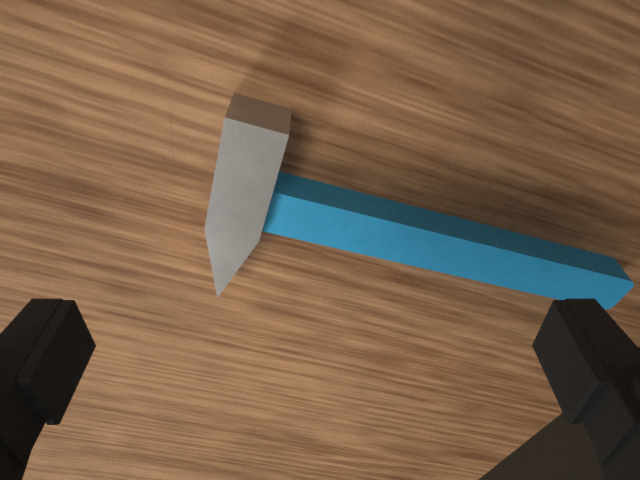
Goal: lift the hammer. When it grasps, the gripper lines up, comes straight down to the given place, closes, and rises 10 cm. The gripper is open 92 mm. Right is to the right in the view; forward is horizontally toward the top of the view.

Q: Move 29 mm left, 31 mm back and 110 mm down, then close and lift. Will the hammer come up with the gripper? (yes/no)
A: yes
